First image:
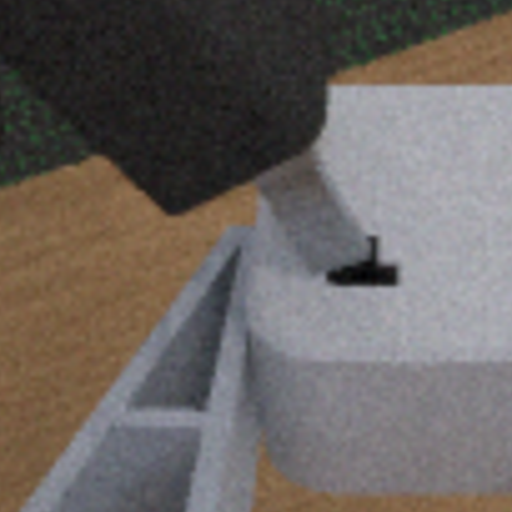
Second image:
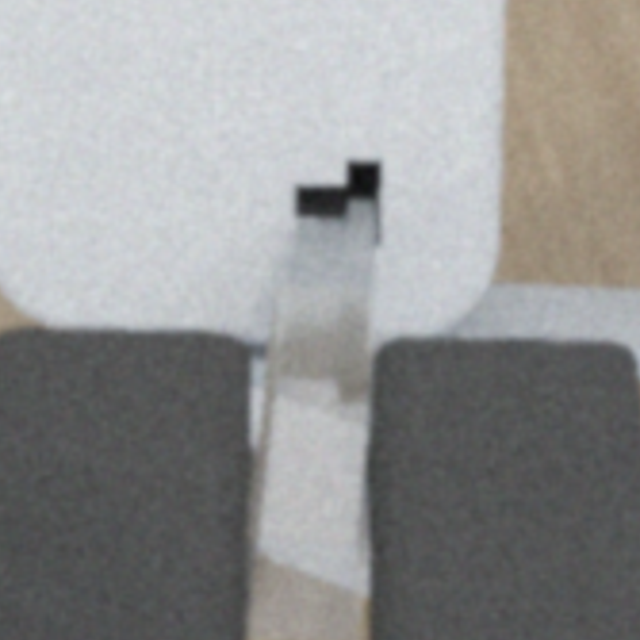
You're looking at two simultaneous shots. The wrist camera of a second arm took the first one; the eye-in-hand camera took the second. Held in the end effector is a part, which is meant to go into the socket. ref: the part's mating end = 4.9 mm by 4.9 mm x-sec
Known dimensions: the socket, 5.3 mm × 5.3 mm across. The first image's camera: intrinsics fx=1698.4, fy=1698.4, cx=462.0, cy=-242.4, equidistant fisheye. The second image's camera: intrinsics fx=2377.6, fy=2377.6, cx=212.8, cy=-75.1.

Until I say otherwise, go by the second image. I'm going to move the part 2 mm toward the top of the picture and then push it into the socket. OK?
Not yet. Swing the part's tail end 3° to the right and 22° toward the top of the picture, pivoting on its tip. Then make that move, and slide it straight in.
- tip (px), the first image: (343, 247)
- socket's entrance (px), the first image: (363, 259)
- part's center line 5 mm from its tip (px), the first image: (316, 202)
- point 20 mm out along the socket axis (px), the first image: (353, 61)
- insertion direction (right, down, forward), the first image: [0.00, 0.88, 0.48]
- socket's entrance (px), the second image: (337, 202)
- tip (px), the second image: (336, 231)
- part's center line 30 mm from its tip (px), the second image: (303, 575)
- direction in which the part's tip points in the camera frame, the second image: [0.10, -0.47, 0.88]
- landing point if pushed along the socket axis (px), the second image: (336, 226)
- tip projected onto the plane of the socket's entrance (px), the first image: (343, 259)
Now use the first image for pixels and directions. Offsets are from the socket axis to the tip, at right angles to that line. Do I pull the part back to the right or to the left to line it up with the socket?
right
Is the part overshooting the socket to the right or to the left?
left
